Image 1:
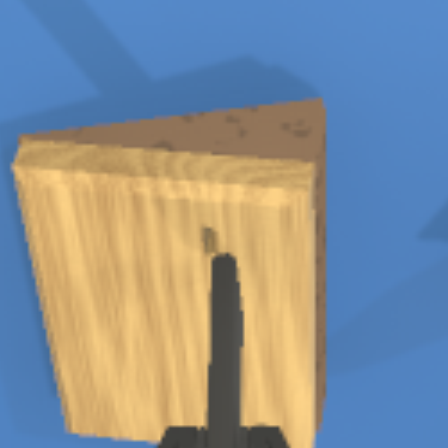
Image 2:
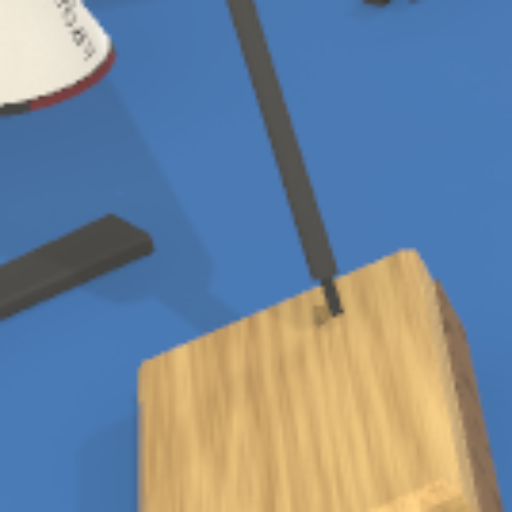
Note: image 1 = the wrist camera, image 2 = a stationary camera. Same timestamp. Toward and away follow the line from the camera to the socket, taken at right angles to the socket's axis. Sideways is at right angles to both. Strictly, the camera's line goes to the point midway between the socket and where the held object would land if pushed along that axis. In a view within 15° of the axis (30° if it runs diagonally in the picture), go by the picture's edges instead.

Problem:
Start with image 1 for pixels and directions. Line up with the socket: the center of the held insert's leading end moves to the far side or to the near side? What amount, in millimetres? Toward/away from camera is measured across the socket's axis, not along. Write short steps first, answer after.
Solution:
Image 1: tip at [227, 269], socket at [210, 240]
Image 2: tip at [336, 311], socket at [322, 314]
Let g be the gap along the axis, d the offset away from image 1's camera, and s the offset to the right in image 1
s ≈ 3.0 mm
In image 1 it looks 3.0 mm out along the axis: 0.73 g + 0.69 d - 0.01 s = 3.0
In image 2 it looks -0.5 mm out along the axis: 0.88 g - 0.43 d - 0.18 s = -0.5
Solving: g = 1.4 mm, d = 2.9 mm
So: 2.9 mm to the near side
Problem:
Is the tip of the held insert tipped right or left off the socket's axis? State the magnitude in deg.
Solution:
5 degrees left
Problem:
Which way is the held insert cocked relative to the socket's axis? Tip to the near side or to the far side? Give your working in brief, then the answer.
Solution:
If it were straight, the held insert would be seen about 47° from end-on
It's seen about 29° from end-on
Its tail end leans 47 - 29 = 18° to the near side, so its tip points to the far side
So: far side
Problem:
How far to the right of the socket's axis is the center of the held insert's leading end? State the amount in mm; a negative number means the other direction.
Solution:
3.0
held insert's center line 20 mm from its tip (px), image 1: [226, 354]
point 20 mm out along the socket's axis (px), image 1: [181, 360]
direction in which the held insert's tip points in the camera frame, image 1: [0.00, -0.55, 0.84]
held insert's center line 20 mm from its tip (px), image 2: [285, 146]
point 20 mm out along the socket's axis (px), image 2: [243, 177]
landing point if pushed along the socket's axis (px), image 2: [342, 321]
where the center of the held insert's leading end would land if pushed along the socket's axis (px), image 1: [229, 261]
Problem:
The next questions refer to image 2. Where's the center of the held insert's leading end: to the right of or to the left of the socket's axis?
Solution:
right
